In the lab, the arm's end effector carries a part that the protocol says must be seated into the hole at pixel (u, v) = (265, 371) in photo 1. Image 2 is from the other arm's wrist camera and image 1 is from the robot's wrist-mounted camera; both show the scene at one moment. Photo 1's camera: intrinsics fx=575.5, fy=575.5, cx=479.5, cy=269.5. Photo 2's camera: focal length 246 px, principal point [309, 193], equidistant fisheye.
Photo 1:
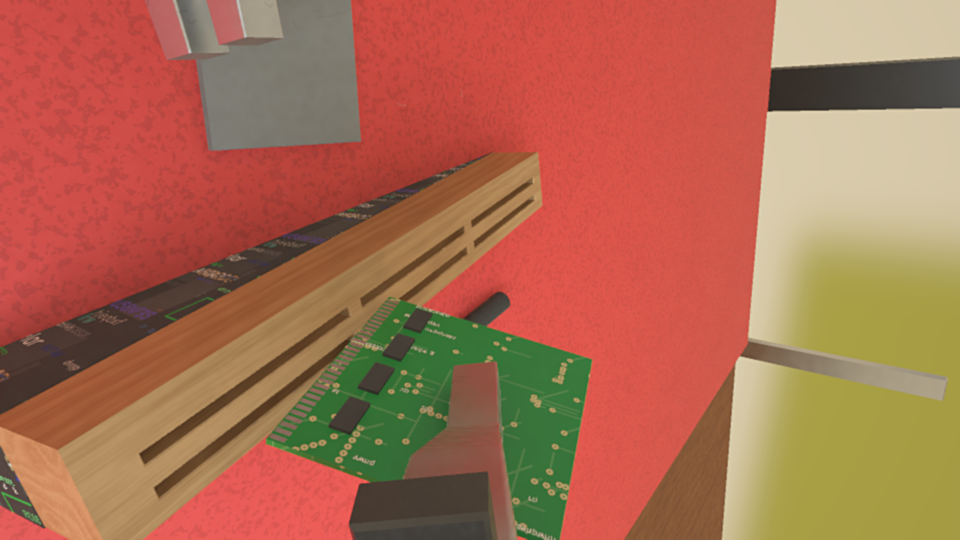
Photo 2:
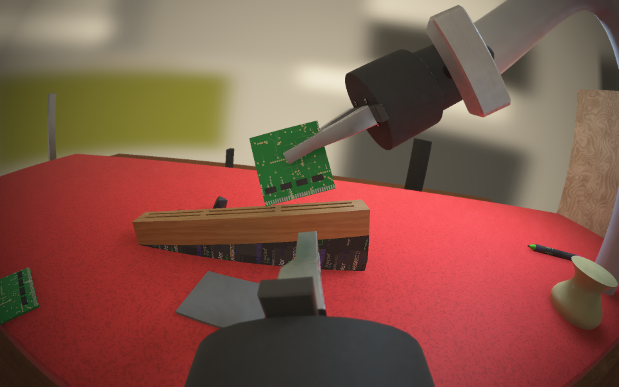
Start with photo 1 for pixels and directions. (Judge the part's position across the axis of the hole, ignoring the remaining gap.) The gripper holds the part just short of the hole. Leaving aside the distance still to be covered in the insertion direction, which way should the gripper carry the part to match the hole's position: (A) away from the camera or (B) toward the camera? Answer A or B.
B

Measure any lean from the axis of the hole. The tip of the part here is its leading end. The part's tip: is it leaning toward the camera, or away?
toward

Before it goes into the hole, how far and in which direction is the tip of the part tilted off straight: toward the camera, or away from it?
20° toward the camera

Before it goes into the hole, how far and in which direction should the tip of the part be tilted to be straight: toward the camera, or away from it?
20° away from the camera

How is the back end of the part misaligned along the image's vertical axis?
Tilted down

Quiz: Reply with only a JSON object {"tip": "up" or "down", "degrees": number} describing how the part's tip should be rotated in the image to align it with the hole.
{"tip": "down", "degrees": 7}

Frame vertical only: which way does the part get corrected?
Toward the bottom

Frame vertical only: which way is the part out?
Toward the top
